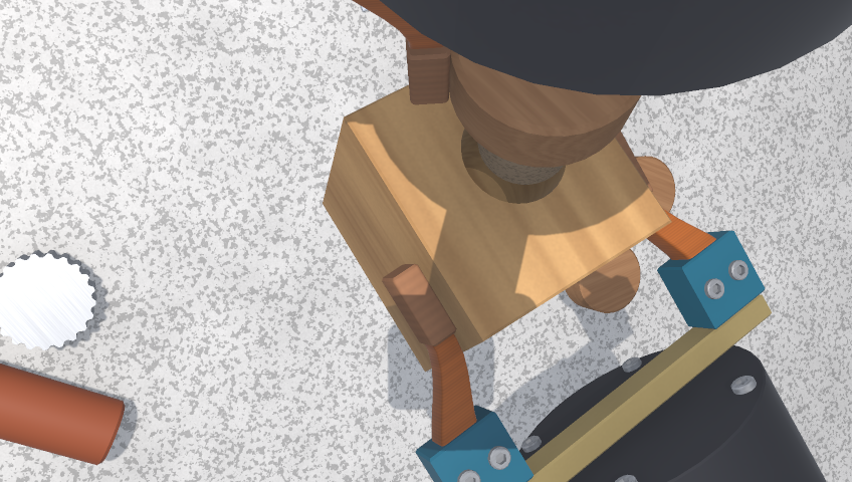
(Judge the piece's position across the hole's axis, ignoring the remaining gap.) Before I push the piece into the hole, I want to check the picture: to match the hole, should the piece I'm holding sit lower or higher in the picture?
higher
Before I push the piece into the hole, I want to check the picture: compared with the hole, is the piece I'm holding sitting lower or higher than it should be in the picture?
lower
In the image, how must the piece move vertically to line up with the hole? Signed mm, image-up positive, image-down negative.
+1 mm
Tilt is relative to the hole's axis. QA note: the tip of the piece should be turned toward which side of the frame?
Left
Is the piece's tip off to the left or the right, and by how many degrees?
The right, 12.2°
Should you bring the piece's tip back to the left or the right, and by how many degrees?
The left, 12.2°
